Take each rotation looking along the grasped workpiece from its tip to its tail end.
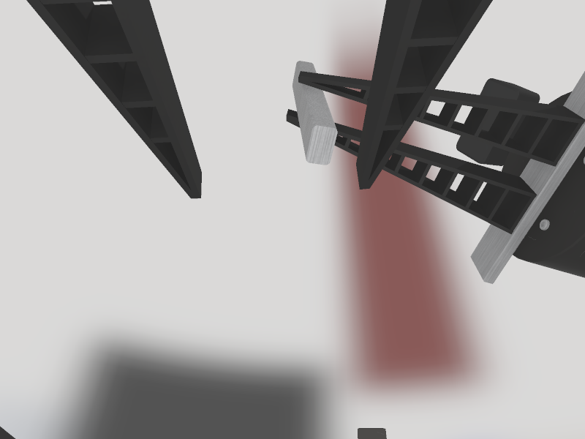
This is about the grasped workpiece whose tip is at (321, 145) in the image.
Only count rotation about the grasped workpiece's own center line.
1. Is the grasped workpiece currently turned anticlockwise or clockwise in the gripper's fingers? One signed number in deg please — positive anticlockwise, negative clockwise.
+7

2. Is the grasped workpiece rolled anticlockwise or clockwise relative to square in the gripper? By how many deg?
7° anticlockwise

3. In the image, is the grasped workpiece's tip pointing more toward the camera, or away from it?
toward
